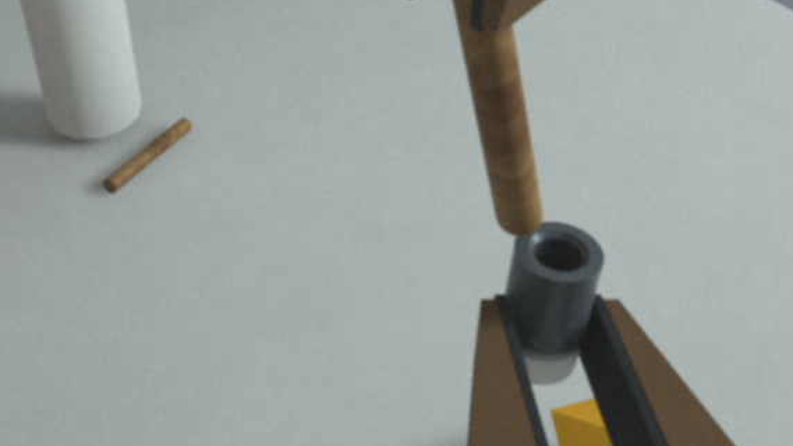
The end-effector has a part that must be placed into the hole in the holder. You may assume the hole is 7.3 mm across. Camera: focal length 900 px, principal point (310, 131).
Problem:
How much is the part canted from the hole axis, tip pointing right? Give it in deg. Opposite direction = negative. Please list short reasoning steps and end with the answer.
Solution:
Tip at (521, 230)
30 mm back along its center line: (491, 61)
If it were straight, that would be at (555, 58)
The difference has a component of 62.0 px left
At about 7.76 px/mm, that's 62.0 / 7.76 = 8.0 mm
Its tail end leans asin(8.0 / 30) = 15° that way, so its tip points right
=> 15
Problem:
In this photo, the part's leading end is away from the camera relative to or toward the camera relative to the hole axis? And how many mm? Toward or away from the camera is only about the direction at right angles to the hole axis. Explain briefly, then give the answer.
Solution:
Tip at (521, 230), hole at (558, 250)
Gap along the axis ≈ 0.8 mm
Pushed straight in, it lands at (521, 234)
Its miss has a component of 7.1 px away from the camera
Scale that way ≈ 4.39 px/mm
Offset = 7.1 / 4.39 = 1.6 mm
=> 1.6 mm away
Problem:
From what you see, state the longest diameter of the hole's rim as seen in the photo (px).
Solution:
51
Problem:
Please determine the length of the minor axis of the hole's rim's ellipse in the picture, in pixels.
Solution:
32
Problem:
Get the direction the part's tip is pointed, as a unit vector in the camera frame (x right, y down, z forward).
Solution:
[0.26, 0.80, 0.54]
